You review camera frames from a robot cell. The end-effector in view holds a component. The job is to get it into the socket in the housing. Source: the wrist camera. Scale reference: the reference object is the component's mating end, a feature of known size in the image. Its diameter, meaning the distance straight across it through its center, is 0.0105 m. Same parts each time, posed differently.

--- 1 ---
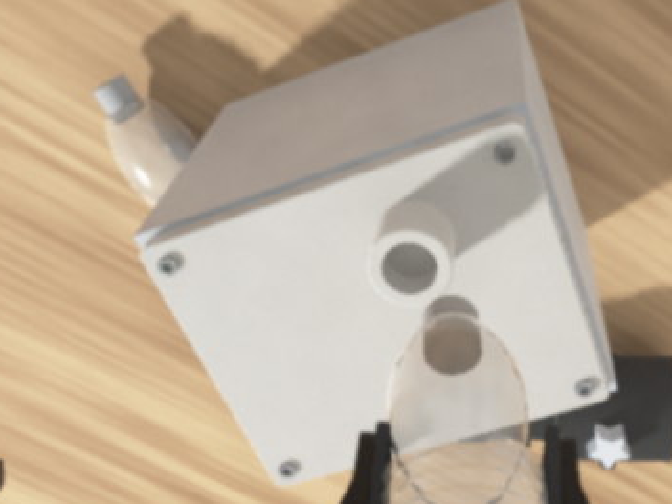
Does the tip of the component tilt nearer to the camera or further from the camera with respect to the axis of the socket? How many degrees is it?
Nearer, 7°
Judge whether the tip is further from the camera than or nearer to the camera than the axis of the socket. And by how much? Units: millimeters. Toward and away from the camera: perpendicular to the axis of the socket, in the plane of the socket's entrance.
Nearer, 2.2 mm
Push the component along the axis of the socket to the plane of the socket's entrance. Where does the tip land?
[453, 264]
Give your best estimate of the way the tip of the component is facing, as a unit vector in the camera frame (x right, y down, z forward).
[-0.05, -0.68, 0.73]

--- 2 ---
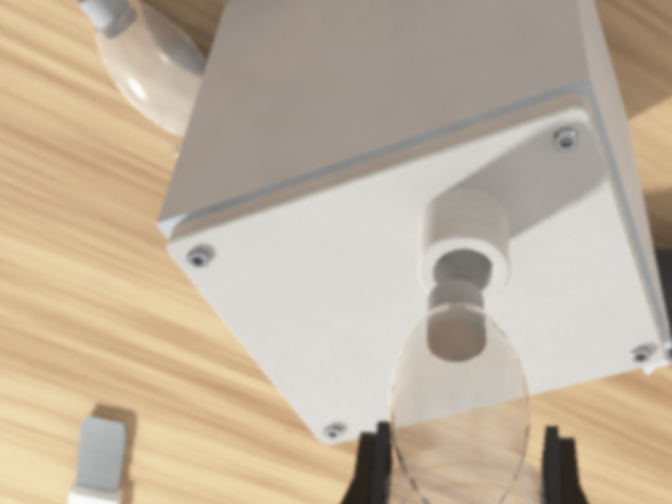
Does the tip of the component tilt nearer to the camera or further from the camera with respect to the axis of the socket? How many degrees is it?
0°
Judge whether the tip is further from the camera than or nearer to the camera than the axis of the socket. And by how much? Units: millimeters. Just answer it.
Nearer, 1.9 mm
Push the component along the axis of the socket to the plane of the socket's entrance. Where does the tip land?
[455, 265]
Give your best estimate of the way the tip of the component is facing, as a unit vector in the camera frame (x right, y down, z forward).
[-0.03, -0.77, 0.64]

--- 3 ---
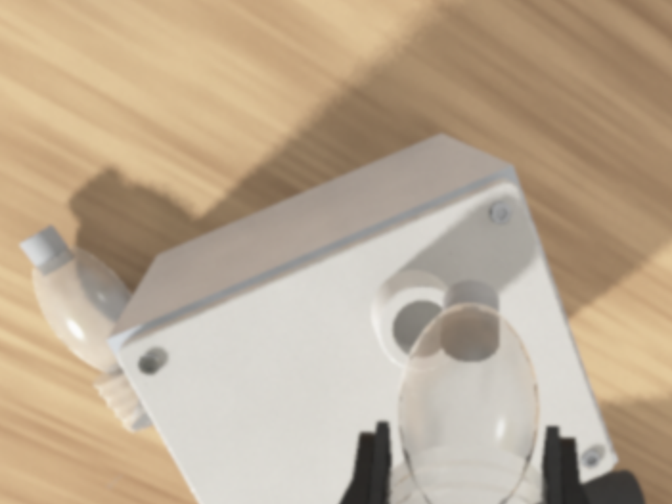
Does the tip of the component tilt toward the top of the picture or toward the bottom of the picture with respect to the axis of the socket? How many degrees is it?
Up, 30°
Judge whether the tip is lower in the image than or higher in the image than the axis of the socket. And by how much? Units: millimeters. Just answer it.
Higher, 8.8 mm
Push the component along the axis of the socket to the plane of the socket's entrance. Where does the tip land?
[457, 283]
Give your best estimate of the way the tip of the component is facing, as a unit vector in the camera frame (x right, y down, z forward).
[0.03, -0.77, 0.64]

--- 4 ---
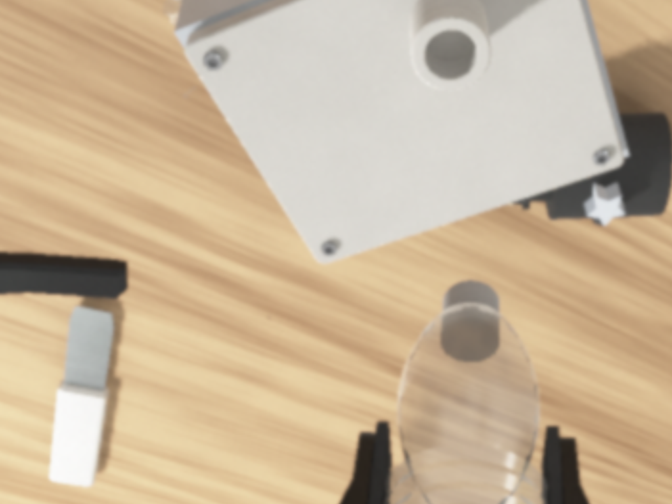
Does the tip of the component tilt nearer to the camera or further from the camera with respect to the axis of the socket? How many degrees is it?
Further, 1°
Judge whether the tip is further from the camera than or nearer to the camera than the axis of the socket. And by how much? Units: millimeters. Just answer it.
Further, 9.6 mm
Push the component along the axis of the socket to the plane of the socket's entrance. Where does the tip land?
[450, 94]
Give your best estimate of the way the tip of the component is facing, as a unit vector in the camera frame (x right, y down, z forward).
[0.03, -0.77, 0.64]

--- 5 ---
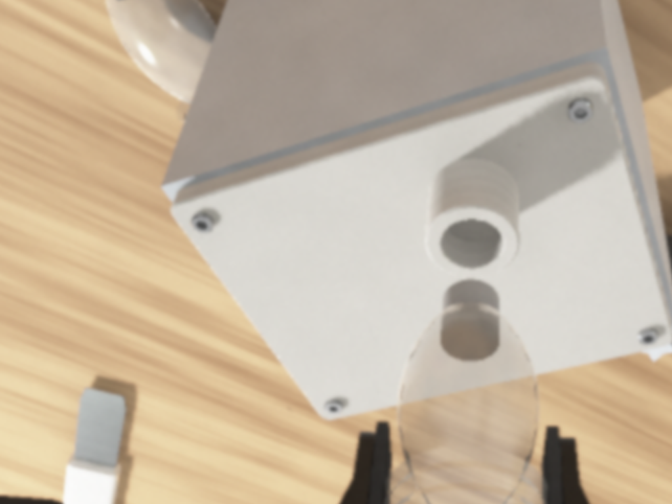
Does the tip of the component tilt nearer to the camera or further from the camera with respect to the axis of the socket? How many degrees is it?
0°
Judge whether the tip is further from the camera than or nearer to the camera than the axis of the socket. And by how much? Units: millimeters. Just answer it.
Further, 3.4 mm
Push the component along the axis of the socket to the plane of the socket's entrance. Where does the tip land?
[472, 258]
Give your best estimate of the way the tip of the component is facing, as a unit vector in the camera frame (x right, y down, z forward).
[0.03, -0.77, 0.63]

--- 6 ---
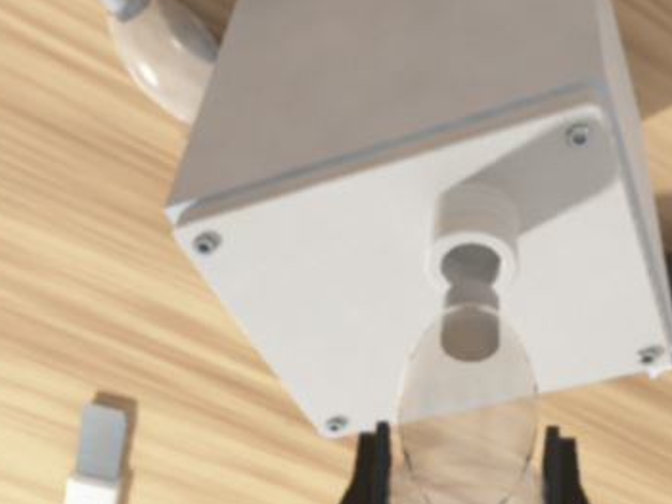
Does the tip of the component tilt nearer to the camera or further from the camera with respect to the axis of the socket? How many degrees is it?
0°
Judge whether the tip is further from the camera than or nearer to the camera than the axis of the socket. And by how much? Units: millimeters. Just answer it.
0.0 mm
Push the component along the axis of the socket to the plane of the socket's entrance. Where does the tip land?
[471, 267]
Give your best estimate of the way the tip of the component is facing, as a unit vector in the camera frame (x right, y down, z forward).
[0.03, -0.77, 0.64]

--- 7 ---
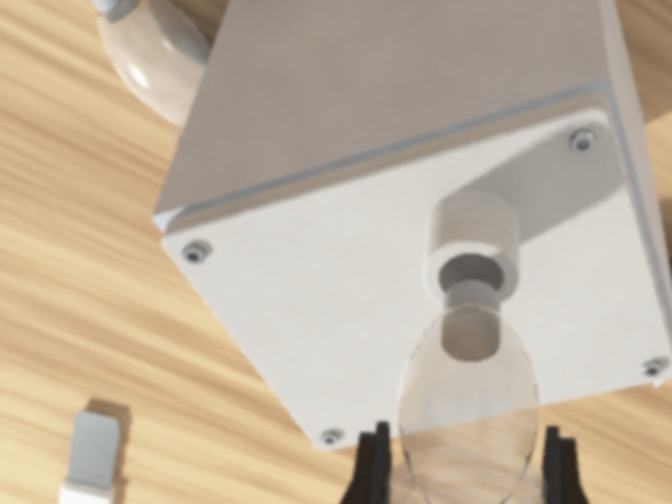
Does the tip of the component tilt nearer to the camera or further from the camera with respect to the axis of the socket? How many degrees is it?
0°
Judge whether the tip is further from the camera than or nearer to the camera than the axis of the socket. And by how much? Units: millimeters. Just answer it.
Further, 3.5 mm
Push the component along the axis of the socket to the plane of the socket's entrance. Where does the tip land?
[471, 292]
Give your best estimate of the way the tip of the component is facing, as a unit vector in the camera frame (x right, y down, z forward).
[0.03, -0.77, 0.64]

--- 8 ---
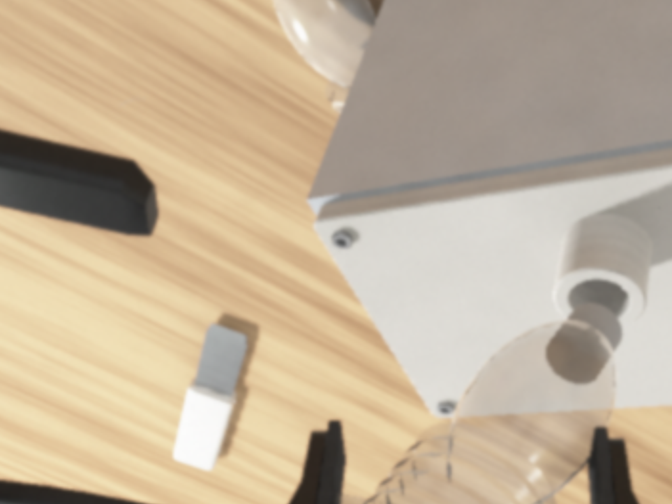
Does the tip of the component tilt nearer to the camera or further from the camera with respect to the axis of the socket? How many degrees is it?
Further, 10°
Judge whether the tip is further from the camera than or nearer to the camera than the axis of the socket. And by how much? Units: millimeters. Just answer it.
Nearer, 4.0 mm
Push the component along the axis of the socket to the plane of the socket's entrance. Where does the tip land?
[602, 287]
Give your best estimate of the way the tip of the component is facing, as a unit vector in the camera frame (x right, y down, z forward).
[0.49, -0.62, 0.60]
